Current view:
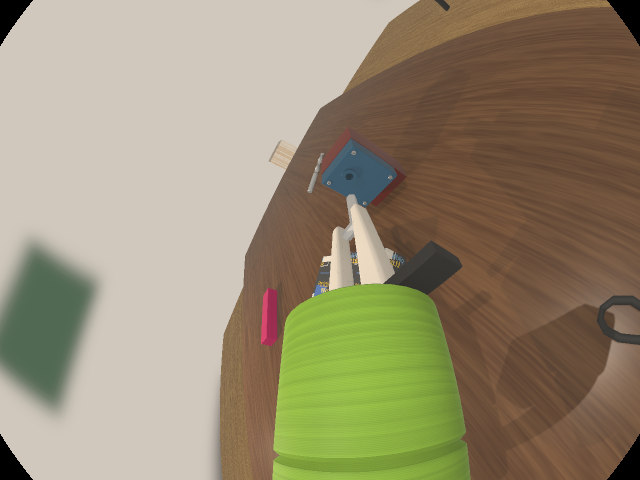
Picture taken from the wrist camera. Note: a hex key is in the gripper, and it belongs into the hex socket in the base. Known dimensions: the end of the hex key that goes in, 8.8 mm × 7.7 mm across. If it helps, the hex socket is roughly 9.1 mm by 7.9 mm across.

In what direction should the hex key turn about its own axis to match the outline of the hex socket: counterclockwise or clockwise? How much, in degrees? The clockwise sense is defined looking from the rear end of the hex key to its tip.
Unclear from this view: probably between 29° clockwise and 3° counterclockwise. I'd look again from closer, or from another side.
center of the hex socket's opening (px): (349, 176)
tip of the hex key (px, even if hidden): (351, 197)
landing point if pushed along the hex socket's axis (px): (347, 173)
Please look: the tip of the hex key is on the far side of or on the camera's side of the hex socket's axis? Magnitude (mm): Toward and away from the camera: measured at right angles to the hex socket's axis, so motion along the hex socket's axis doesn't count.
camera's side, 4.0 mm
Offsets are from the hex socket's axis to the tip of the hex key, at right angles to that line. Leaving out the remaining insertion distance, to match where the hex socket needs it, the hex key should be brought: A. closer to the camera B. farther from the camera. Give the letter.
B
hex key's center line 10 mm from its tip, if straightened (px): (352, 205)
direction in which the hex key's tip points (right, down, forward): [0.01, -0.66, 0.75]
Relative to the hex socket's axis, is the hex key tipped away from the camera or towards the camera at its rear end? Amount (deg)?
towards, 7°
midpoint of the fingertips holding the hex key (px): (349, 220)
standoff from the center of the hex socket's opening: 39.8 mm
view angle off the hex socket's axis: 33°
